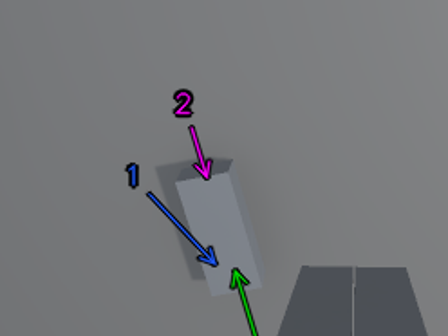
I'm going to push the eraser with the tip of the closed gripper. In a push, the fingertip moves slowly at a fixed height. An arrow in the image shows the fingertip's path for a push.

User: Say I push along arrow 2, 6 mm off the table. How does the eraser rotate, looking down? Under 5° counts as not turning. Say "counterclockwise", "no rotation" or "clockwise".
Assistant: no rotation
